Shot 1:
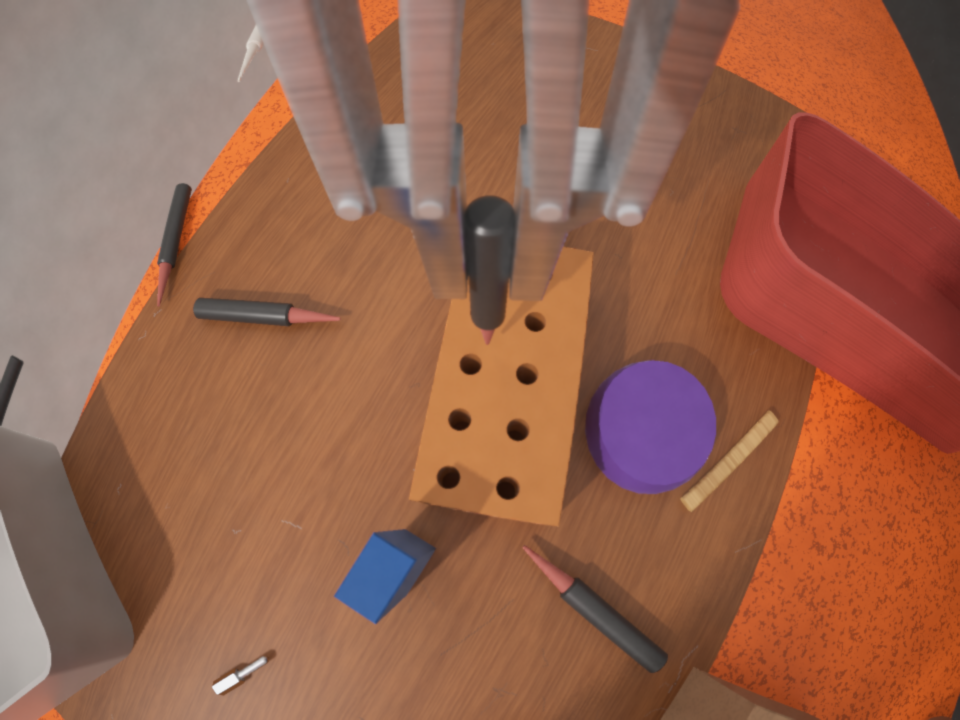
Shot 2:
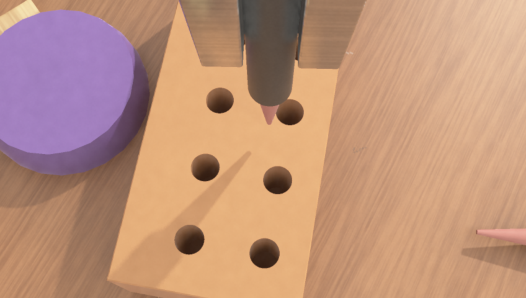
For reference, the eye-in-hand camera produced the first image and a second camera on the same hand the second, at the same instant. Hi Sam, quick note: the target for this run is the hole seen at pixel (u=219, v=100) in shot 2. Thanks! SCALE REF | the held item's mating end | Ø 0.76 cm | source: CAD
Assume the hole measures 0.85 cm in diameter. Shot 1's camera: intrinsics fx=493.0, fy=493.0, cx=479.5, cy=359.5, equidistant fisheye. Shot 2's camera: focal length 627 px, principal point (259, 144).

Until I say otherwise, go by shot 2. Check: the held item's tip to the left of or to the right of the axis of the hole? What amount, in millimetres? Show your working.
Bottom at (269, 122), hole at (219, 100)
Gap along the axis ≈ 7.0 mm
Pushed straight in, it lands at (269, 130)
Its miss has a component of 46.5 px right
Scale that way ≈ 3.32 px/mm
Offset = 46.5 / 3.32 = 14.0 mm
Final answer: Right, 14.0 mm

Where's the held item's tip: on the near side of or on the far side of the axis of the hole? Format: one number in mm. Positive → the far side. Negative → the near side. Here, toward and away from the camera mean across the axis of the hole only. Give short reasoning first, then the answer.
Shot 2: bottom at (269, 122), hole at (219, 100)
Shot 1: bottom at (487, 342), hole at (527, 373)
Let g be the gap along the axis, d the offset away from shot 2's camera, and s the offset to the right in shot 2
s ≈ 14.0 mm
In shot 2 it looks -8.6 mm out along the axis: 0.39 g + 0.92 d - 0.09 s = -8.6
In shot 1 it looks 6.9 mm out along the axis: 0.3 g - 0.88 d - 0.36 s = 6.9
Solving: g = 7.3 mm, d = -11.1 mm
Final answer: -11.1

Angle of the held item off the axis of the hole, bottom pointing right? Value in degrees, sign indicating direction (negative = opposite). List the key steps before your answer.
Bottom at (269, 122)
50 mm back along its center line: (271, 39)
If it were straight, that would be at (271, 39)
The difference has a component of 0.0 px right
At about 4.71 px/mm, that's 0.0 / 4.71 = 0.0 mm
Its back end leans asin(0.0 / 50) = 0° that way
Final answer: 0
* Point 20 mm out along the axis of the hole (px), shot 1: (532, 356)
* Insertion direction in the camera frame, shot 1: [0.01, 0.32, 0.95]
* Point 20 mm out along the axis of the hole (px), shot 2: (214, 72)
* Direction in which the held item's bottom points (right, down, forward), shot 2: [0.01, 0.32, 0.95]
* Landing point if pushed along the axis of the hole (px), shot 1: (487, 349)
